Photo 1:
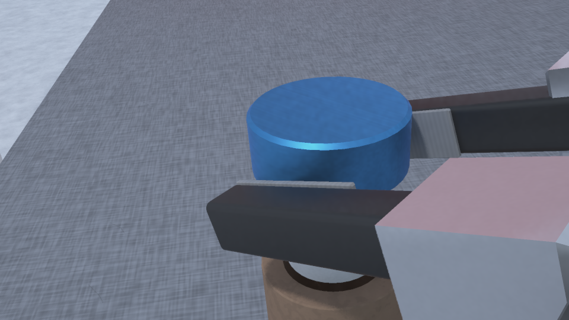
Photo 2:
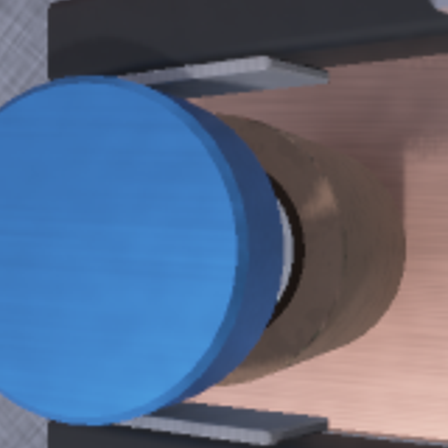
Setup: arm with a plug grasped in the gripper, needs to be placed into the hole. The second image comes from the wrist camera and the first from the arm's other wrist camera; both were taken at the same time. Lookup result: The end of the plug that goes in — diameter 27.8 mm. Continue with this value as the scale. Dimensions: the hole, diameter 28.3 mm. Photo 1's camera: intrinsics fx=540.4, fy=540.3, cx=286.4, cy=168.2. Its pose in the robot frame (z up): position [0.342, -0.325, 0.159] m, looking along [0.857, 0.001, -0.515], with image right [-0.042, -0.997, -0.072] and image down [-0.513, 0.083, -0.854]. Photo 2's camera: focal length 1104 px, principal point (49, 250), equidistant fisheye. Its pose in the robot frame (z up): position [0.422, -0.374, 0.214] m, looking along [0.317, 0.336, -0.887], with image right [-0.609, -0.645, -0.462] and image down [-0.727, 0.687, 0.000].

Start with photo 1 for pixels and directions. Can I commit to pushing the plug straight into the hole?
Yes. It's lined up and straight, so push it straight in.
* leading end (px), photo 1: (332, 250)
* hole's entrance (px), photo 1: (333, 255)
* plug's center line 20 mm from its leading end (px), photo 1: (330, 190)
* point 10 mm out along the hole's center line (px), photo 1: (332, 227)
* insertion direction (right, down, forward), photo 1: [0.07, 0.85, 0.51]
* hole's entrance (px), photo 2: (212, 249)
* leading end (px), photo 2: (208, 250)
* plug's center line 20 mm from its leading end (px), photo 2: (157, 250)
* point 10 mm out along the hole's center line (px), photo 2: (188, 249)
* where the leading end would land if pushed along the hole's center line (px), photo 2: (212, 250)
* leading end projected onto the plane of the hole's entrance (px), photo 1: (333, 255)
